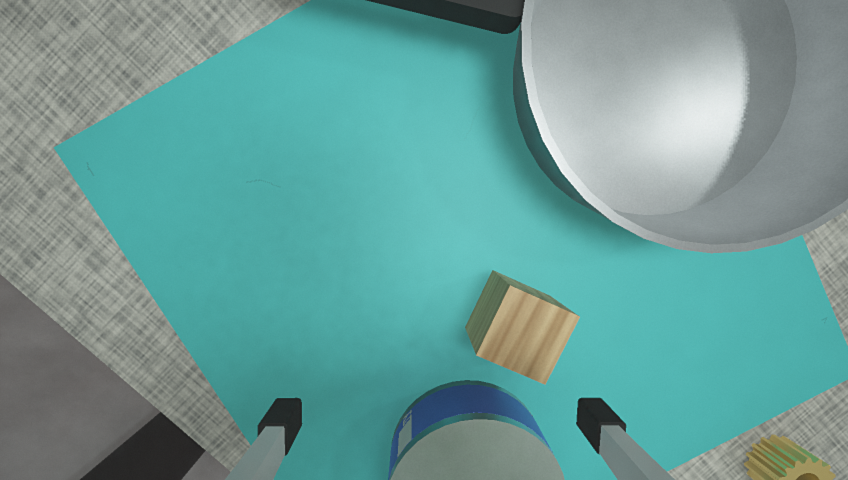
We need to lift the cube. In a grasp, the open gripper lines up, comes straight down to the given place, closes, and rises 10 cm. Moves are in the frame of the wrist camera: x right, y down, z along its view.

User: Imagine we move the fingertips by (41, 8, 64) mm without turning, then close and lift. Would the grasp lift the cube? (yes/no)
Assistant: no
